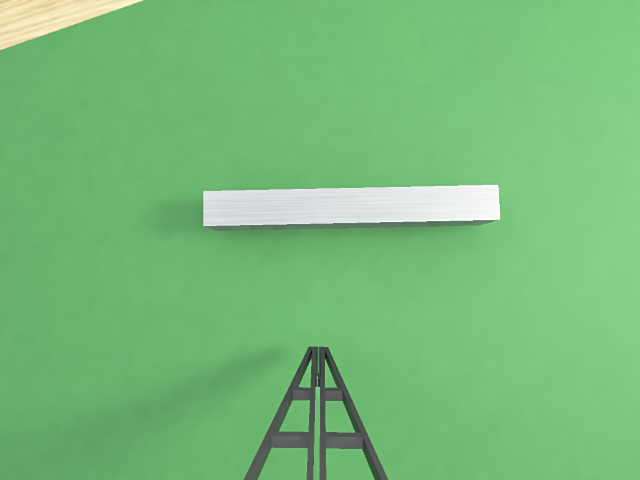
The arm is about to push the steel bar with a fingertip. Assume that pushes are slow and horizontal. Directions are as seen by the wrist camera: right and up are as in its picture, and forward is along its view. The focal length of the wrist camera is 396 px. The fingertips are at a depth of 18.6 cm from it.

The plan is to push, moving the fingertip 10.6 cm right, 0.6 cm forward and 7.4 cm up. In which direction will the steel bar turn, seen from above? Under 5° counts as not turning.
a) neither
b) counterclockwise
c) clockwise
a

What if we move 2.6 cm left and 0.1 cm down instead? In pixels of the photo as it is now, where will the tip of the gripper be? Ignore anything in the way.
(262, 351)
